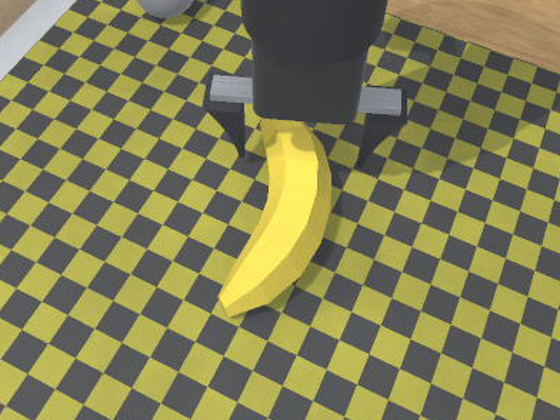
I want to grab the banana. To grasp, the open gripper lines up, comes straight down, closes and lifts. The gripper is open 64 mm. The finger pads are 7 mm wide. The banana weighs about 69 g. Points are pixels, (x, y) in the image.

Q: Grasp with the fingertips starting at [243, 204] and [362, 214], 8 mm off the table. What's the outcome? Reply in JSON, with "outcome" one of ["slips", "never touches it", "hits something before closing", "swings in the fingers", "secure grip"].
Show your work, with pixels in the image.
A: Way in: clear.
The fingers overlap it by 21 mm from their tips.
Width at the pads: 34 mm
Once gripped, the pads press on it about 5° from head-on.
Weight: about 69 g
Center of mass: [287, 202], 7 mm horizontally from the middle of where it's gripped
The pads can hold that.
Answer: {"outcome": "secure grip"}
